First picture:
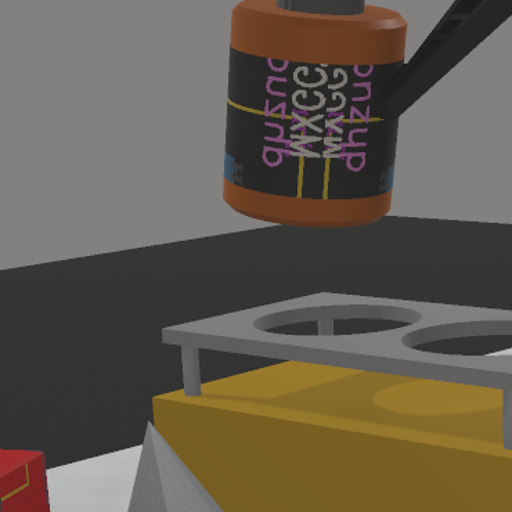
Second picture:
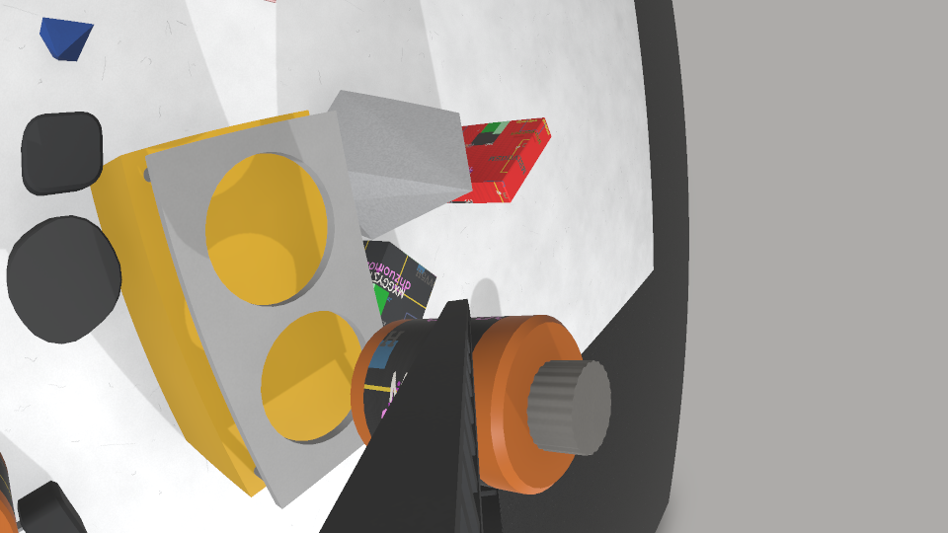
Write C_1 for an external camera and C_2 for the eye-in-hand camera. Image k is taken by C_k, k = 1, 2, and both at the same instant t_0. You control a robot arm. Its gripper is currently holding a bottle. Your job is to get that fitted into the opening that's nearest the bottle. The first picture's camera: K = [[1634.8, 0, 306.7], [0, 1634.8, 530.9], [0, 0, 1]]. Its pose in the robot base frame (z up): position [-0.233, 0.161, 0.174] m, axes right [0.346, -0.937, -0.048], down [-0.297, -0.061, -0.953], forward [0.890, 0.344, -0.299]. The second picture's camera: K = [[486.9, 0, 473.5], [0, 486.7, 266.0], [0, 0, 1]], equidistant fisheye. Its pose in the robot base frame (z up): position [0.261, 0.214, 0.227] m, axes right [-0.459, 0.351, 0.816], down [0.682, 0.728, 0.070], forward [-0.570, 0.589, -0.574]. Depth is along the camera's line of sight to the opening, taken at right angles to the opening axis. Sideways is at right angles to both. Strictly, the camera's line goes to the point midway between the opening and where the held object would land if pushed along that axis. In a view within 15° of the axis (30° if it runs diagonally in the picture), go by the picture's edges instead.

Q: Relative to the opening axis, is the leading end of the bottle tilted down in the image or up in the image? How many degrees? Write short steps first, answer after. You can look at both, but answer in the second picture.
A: Leading end at (404, 391)
50 mm back along its center line: (535, 404)
If it were straight, that would be at (539, 430)
The difference has a component of 23.0 px up in the image
At about 3.67 px/mm, that's 23.0 / 3.67 = 6.3 mm
Its back end leans asin(6.3 / 50) = 7° that way, so its leading end points down in the image
So: down, 7°
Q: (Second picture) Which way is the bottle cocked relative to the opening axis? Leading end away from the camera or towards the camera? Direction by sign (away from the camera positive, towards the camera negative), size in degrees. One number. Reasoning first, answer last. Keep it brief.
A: If it were straight, the bottle would be seen about 50° from end-on
It's seen about 44° from end-on
Its back end leans 50 - 44 = 6° towards the camera, so its leading end points away from the camera
So: 6
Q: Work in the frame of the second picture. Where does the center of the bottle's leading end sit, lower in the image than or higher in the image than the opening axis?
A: higher
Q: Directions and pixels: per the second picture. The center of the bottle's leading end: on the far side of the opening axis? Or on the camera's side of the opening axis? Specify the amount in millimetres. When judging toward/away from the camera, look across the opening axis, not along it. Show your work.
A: The second picture: leading end at (404, 391), opening at (319, 379)
The first picture: leading end at (306, 208), opening at (337, 319)
Let g be the gap along the axis, d the offset away from the second picture's camera, and s the offset downward in the second picture
s ≈ -5.8 mm
In the second picture it looks 27.4 mm out along the axis: 0.64 g + 0.77 d + 0.02 s = 27.4
In the first picture it looks 32.0 mm out along the axis: 0.98 g - 0.01 d + 0.17 s = 32.0
Solving: g = 33.7 mm, d = 7.7 mm
So: far side, 7.7 mm
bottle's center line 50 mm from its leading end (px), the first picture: (318, 26)
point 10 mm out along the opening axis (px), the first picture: (335, 285)
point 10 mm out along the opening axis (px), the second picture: (337, 386)
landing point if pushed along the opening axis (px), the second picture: (339, 370)
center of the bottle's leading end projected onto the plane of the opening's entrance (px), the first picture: (311, 324)
